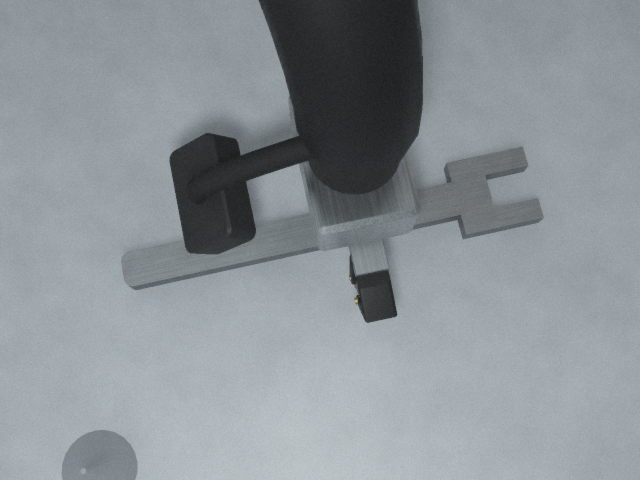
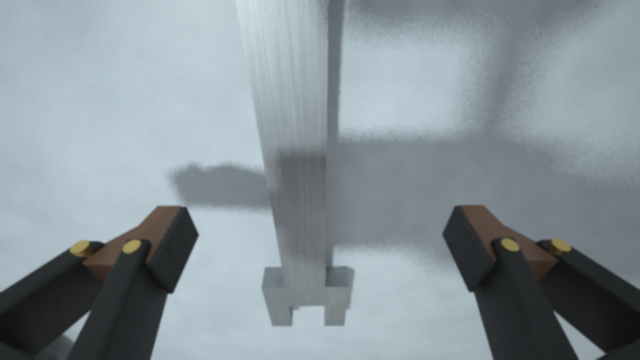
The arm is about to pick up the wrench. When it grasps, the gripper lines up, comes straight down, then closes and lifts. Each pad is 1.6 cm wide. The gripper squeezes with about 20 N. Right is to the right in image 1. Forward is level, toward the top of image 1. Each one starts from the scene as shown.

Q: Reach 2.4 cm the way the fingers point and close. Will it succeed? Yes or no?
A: Yes

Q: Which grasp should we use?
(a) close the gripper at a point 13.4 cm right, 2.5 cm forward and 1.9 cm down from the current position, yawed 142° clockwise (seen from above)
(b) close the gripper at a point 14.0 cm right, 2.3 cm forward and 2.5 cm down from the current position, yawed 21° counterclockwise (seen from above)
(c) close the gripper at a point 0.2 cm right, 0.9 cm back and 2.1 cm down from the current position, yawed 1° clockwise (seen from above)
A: (c)

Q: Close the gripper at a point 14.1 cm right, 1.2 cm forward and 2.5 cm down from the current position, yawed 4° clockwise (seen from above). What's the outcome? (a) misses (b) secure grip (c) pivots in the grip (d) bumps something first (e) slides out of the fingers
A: e
